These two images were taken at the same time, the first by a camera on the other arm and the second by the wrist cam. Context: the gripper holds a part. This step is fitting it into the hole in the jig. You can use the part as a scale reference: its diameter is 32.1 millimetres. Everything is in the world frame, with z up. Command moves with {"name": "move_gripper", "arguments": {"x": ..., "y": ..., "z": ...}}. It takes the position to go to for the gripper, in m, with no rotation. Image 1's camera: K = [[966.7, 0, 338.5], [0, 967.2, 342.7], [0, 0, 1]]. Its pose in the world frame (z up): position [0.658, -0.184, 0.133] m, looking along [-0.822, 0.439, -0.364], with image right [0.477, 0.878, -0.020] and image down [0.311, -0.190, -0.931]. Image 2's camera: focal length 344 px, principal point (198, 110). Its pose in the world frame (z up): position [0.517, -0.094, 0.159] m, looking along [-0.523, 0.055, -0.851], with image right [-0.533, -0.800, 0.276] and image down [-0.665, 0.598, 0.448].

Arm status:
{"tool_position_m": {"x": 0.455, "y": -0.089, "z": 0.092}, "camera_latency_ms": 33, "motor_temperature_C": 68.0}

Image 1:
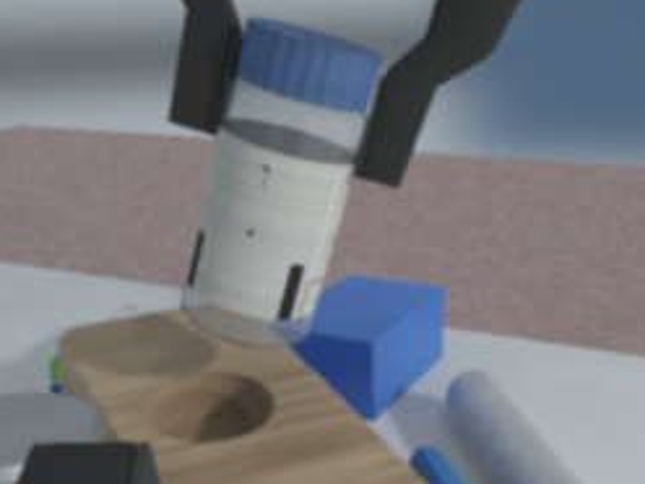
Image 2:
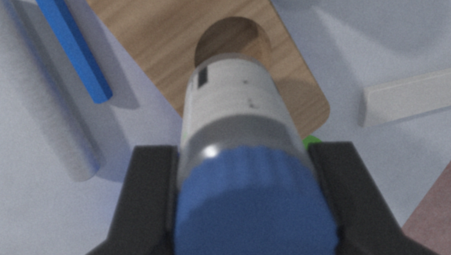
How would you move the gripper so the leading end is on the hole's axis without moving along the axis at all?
{"name": "move_gripper", "arguments": {"x": 0.458, "y": -0.100, "z": 0.092}}

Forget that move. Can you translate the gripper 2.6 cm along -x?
{"name": "move_gripper", "arguments": {"x": 0.429, "y": -0.089, "z": 0.092}}

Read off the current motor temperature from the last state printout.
68.0 C
